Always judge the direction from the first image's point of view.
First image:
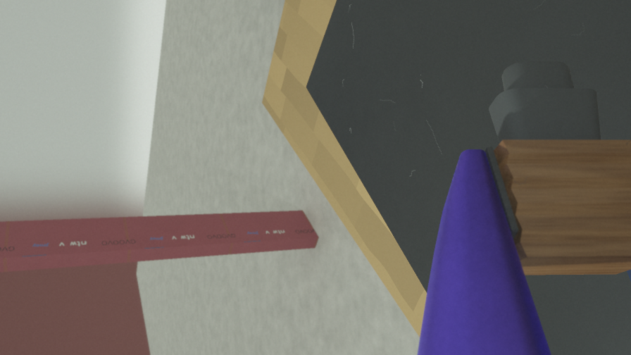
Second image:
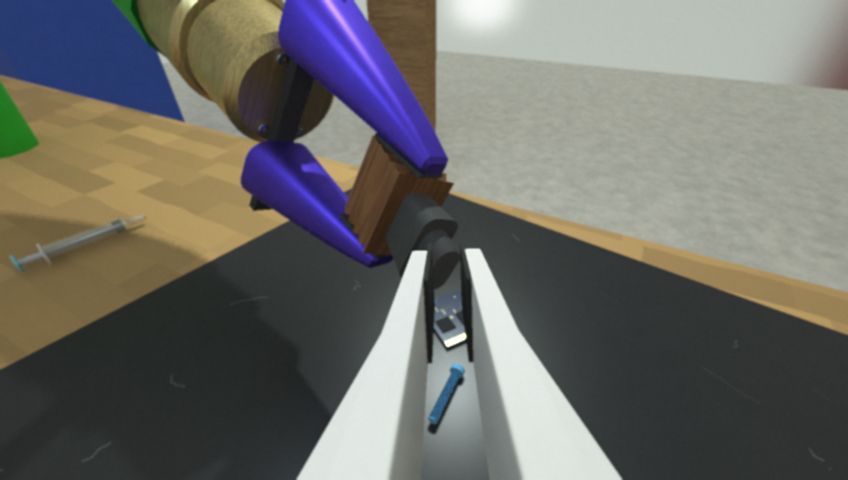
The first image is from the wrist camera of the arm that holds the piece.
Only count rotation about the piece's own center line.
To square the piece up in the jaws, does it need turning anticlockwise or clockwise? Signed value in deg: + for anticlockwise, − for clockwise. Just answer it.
2
